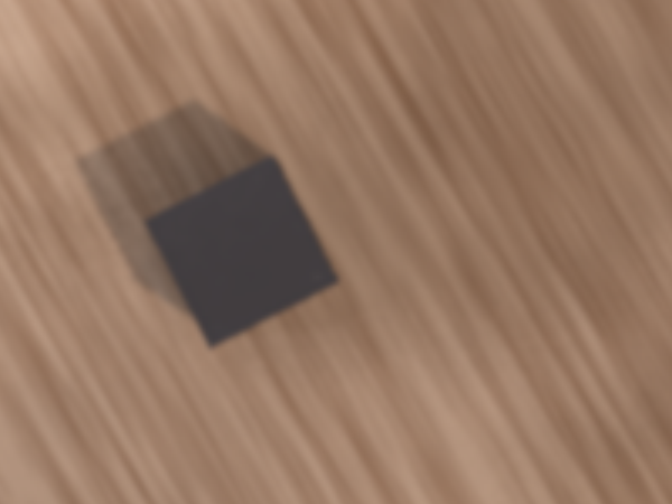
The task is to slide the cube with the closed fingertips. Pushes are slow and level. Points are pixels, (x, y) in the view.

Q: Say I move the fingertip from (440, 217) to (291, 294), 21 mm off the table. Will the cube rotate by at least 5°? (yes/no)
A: yes
